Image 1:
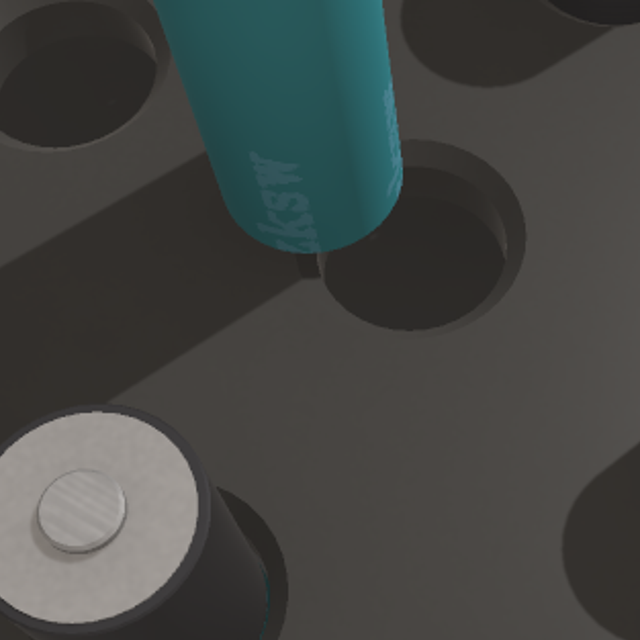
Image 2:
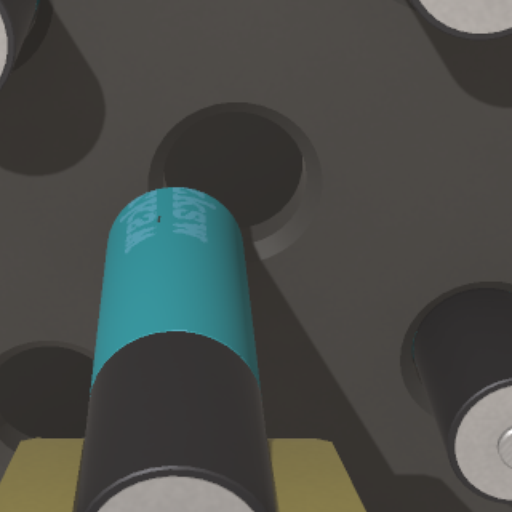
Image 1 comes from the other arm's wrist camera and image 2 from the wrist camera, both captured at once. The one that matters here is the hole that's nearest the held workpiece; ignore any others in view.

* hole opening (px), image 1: [410, 236]
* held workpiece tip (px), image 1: [312, 177]
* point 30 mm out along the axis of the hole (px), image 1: [384, 26]
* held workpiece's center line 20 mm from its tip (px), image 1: [280, 41]
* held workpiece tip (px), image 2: [175, 249]
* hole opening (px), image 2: [235, 184]
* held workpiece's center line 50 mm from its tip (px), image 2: [175, 460]
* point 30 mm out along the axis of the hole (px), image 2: [247, 285]
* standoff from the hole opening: 0.1 mm
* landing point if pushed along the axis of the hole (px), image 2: [175, 248]
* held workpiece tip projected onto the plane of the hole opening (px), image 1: [312, 178]
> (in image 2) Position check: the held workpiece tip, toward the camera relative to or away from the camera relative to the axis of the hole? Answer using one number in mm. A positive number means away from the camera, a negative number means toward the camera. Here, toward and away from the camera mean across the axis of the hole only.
8.7
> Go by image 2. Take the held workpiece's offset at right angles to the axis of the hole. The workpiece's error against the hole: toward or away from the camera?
Away
